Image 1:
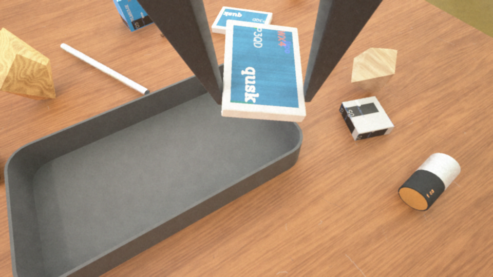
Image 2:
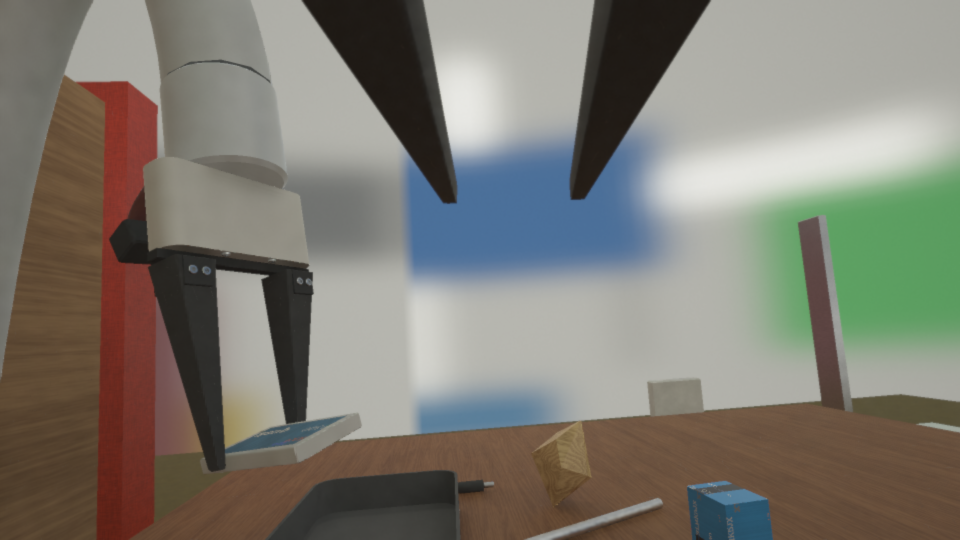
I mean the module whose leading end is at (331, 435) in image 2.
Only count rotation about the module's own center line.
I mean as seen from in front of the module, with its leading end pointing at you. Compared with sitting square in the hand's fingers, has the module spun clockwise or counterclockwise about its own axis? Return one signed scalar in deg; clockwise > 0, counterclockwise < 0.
-11.7
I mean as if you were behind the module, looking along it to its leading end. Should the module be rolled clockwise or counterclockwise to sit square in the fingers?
Counterclockwise
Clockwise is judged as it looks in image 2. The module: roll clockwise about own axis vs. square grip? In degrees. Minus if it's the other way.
-11.7
